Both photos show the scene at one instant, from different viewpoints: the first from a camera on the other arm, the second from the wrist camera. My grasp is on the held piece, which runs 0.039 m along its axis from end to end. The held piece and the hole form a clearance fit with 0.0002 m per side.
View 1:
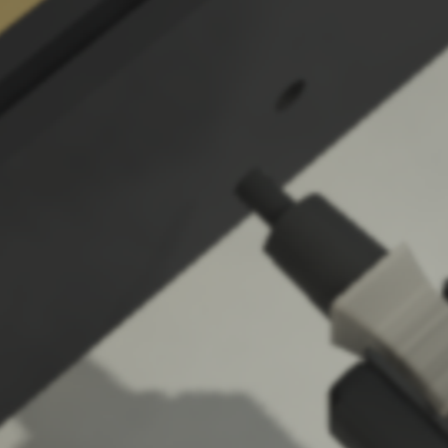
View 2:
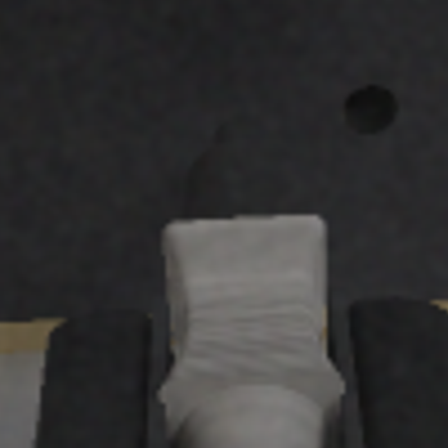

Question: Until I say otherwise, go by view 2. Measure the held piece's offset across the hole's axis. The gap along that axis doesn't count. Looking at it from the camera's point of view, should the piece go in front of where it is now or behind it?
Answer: behind
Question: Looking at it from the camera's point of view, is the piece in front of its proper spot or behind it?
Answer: front
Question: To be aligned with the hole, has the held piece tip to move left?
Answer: No
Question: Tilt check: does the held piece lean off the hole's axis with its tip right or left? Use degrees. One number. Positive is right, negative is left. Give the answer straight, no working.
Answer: 0
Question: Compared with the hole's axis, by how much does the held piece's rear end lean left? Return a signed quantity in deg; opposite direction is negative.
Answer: 0
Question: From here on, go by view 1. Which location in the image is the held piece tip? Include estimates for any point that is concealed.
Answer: (247, 181)
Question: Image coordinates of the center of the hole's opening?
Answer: (290, 95)
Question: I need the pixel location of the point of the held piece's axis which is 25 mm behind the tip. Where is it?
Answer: (437, 358)
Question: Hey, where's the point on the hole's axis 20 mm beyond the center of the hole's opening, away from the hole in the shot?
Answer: (437, 231)
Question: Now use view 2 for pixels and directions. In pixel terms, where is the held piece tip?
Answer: (238, 139)
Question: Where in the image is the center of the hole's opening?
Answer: (370, 110)
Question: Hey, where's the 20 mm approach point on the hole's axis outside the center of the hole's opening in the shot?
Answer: (400, 283)
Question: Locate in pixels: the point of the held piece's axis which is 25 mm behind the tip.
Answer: (250, 381)
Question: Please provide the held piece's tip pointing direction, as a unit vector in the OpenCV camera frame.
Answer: [0.01, -0.71, 0.71]
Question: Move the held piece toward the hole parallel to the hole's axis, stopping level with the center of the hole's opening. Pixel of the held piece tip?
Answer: (237, 107)
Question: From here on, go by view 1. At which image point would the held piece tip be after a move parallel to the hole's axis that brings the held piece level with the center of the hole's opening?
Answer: (216, 152)
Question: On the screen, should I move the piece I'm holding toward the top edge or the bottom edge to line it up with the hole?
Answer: top
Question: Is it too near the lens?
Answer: Yes
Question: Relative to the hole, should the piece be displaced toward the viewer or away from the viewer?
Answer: Away from the viewer
